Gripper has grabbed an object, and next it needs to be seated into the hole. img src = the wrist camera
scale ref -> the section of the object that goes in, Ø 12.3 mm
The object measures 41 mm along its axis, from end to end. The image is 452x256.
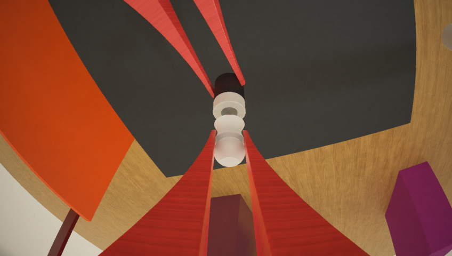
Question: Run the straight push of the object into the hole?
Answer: Yes. It's lined up and straight, so slide it straight in.
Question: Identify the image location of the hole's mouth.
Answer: [229, 113]
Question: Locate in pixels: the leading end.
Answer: [229, 115]
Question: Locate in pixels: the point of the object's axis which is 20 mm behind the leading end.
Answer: [229, 136]
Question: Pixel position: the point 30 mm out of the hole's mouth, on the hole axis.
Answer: [229, 145]
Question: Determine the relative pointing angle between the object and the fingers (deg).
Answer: 29
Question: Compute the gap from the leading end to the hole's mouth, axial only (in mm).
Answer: 2.6
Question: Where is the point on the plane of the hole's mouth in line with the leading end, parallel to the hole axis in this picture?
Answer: [229, 113]
